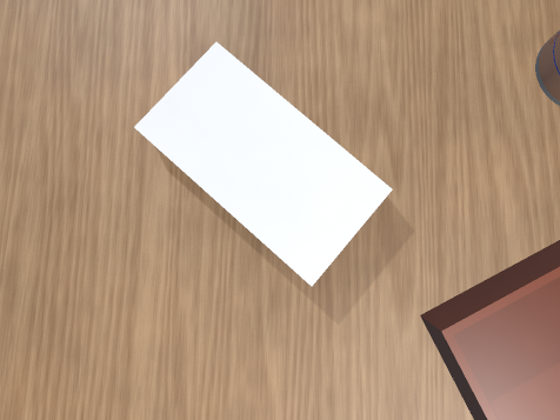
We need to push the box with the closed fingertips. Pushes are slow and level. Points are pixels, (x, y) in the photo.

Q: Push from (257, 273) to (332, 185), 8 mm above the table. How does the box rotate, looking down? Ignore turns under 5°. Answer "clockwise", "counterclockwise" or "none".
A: counterclockwise
